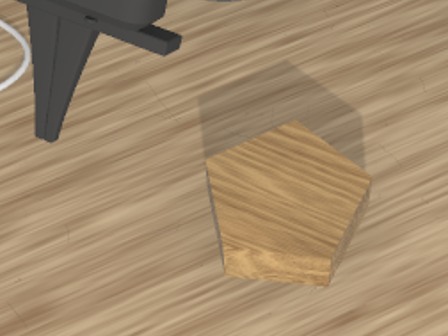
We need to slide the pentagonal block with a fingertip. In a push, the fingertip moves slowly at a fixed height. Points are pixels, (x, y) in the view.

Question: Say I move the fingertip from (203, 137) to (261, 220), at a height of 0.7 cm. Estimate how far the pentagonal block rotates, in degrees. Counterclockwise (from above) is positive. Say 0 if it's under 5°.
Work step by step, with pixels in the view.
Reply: In the view, it goes mostly down.
The center of mass is at (285, 206). Projected to the push's height, it's at (284, 213).
The push's line passes left of the center of mass.
Pushing down, left of the center of mass, turns it counterclockwise.
Answer: 20
